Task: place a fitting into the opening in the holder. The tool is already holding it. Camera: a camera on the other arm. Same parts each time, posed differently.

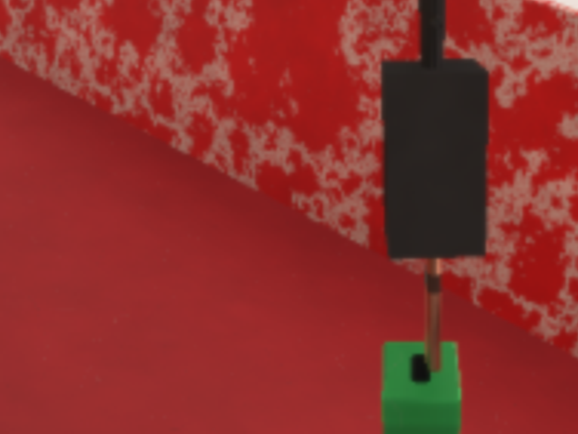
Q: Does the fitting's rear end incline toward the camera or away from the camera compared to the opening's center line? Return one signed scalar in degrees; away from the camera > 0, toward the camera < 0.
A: 8

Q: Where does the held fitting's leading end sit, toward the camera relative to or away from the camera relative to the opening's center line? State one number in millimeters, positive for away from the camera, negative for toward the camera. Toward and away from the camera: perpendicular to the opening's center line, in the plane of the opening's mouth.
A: -1.1

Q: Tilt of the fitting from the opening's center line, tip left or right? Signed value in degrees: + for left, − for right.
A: -1

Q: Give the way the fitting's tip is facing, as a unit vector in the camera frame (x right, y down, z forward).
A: [0.01, 0.95, 0.33]

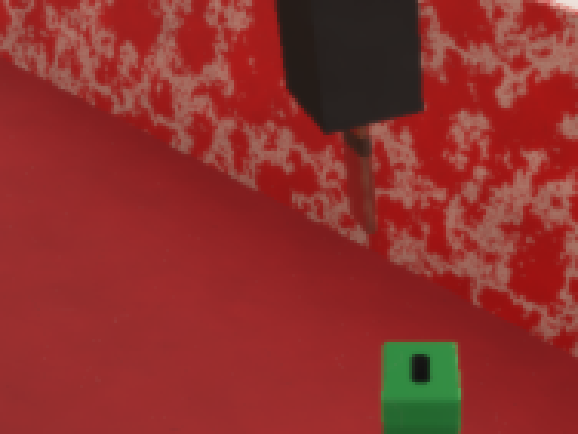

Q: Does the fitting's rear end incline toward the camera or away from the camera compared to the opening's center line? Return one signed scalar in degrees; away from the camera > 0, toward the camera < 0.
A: -8

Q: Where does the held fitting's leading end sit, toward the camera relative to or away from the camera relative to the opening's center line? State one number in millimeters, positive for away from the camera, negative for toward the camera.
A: 0.3

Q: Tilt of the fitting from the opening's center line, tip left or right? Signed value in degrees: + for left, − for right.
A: -3

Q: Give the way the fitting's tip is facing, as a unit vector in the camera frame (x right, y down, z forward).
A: [0.06, 0.81, 0.58]

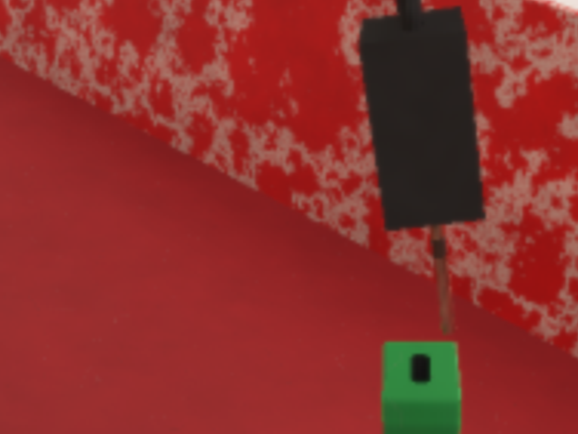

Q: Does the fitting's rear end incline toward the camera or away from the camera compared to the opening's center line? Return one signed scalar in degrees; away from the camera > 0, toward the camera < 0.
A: 1

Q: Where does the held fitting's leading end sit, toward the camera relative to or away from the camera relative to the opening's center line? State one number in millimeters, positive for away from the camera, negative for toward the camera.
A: -0.7

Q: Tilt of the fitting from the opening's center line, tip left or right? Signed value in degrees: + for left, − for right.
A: -7

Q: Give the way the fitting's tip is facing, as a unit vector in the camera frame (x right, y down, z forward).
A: [0.13, 0.89, 0.43]

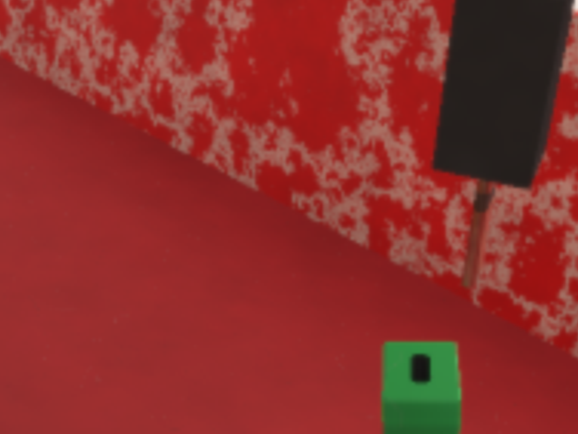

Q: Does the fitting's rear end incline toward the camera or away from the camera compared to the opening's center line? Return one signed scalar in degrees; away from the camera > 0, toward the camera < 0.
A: -2

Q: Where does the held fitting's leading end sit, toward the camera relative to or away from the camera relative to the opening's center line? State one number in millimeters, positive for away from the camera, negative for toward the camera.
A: 3.1

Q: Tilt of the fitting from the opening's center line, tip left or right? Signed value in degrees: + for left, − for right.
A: 6

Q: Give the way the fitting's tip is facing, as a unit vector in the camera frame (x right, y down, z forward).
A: [-0.11, 0.86, 0.50]

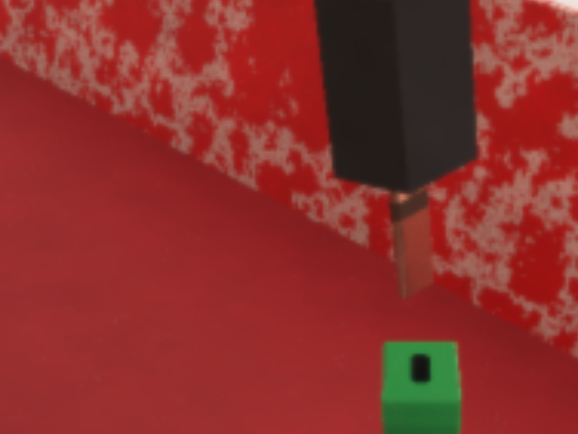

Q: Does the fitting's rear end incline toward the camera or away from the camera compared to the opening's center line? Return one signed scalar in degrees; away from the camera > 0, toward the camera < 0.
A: 1

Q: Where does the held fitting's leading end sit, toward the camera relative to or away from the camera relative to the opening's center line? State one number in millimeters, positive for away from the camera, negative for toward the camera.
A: 1.5

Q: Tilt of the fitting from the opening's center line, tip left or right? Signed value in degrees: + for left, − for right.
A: -5

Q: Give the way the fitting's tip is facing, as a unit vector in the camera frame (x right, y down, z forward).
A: [0.08, 0.89, 0.45]

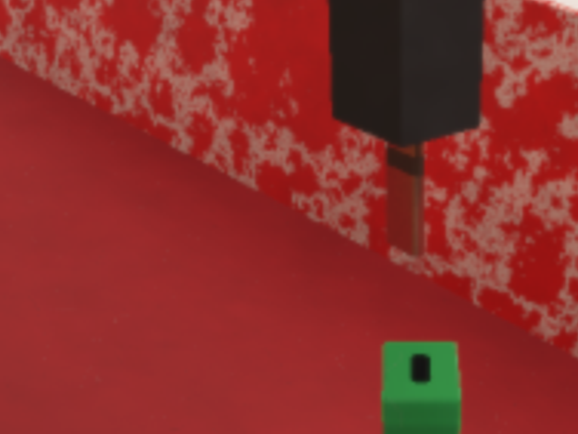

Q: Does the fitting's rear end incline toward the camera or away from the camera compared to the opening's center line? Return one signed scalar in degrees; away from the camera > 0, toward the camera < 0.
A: 0

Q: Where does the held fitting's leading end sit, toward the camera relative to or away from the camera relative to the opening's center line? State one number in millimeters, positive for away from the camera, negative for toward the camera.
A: 0.8

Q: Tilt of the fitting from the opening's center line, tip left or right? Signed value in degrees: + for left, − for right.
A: 0

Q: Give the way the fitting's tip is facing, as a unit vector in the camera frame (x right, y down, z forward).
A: [0.00, 0.89, 0.46]

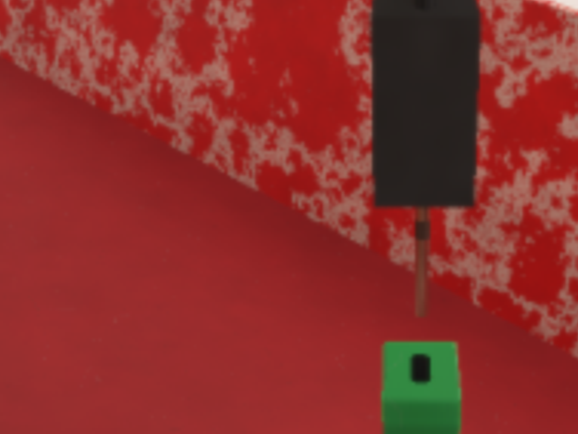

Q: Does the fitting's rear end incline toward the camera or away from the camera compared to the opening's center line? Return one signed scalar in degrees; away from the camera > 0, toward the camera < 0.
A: 0

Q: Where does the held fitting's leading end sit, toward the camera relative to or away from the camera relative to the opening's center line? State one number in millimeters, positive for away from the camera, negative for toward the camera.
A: 0.0

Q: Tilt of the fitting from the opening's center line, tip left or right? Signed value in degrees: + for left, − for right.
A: 0

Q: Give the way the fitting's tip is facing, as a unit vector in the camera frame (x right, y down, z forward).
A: [0.00, 0.89, 0.46]
